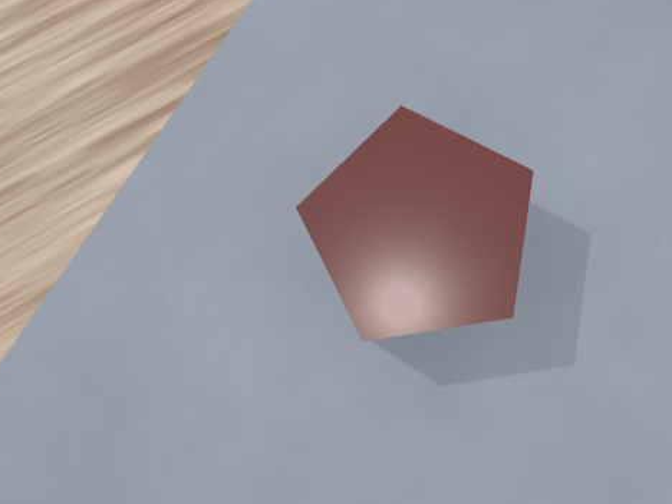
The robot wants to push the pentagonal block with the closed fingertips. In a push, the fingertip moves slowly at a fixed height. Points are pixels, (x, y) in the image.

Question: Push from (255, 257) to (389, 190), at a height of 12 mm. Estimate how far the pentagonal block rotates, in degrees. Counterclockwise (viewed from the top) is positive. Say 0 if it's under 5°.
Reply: -26

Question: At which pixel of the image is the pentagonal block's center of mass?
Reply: (419, 234)

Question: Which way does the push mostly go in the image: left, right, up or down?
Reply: right
